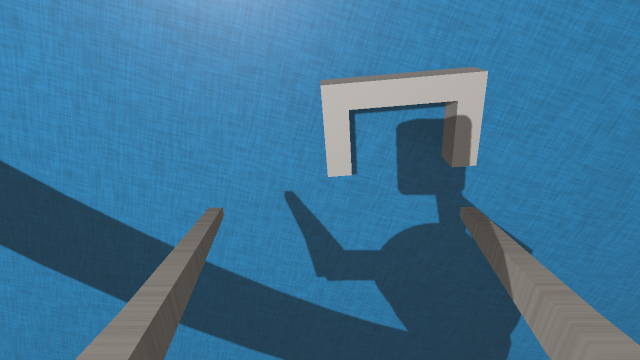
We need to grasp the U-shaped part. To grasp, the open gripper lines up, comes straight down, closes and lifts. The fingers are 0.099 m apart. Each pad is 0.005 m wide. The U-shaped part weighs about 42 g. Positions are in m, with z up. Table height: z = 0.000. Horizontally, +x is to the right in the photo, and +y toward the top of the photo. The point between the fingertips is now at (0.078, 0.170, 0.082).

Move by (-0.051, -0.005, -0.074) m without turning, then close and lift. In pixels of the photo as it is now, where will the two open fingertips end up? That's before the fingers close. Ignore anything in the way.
(172, 157) and (331, 157)

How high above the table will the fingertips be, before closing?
0.008 m

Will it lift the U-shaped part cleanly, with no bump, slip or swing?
No

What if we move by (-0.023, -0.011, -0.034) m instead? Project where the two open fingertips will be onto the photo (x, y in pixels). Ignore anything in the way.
(198, 196) and (387, 195)

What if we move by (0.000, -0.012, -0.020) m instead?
(236, 211) and (440, 211)

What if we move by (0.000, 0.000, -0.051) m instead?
(246, 164) and (424, 164)
